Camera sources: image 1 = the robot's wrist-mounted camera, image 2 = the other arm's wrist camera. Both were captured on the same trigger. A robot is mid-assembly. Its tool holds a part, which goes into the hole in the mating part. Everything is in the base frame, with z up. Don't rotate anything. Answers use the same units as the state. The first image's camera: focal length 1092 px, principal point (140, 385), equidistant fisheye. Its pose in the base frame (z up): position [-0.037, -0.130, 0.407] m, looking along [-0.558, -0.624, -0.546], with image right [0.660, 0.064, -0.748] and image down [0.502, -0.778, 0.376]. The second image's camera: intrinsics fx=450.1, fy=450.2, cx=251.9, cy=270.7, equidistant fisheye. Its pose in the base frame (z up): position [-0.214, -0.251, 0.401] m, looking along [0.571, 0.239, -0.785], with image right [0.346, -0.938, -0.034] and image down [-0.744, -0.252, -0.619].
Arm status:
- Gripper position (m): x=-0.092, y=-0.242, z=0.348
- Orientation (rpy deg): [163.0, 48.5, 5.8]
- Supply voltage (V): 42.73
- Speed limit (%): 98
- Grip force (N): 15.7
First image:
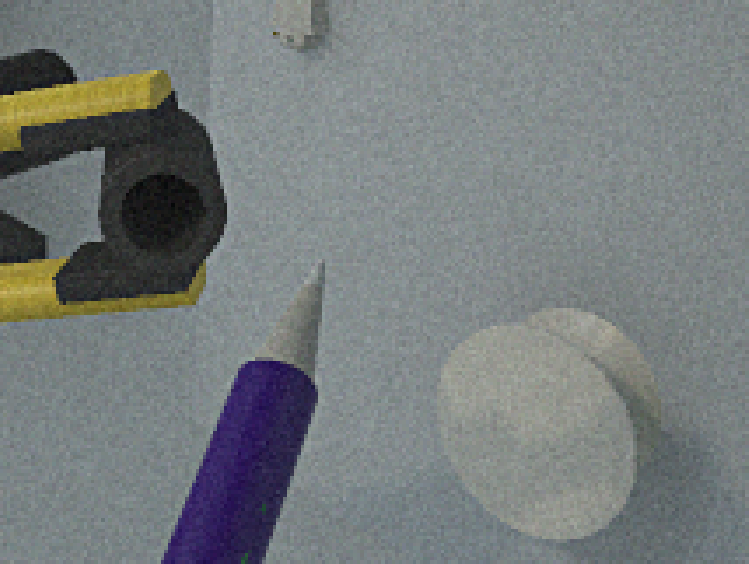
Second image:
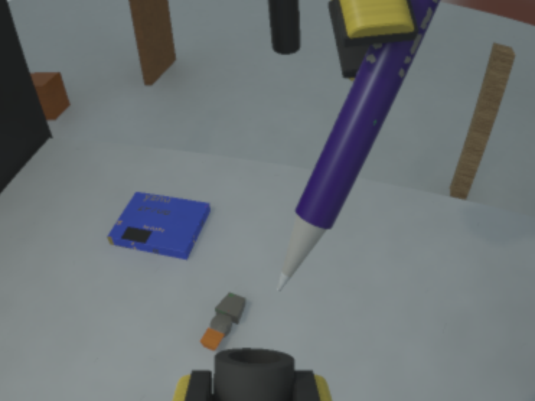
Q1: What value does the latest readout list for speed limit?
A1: 98%

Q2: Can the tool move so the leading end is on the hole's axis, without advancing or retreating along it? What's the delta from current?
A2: x=-0.018, y=0.001, z=0.020

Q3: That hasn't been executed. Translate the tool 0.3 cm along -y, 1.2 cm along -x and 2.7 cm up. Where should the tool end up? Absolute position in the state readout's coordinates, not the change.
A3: x=-0.104, y=-0.245, z=0.375
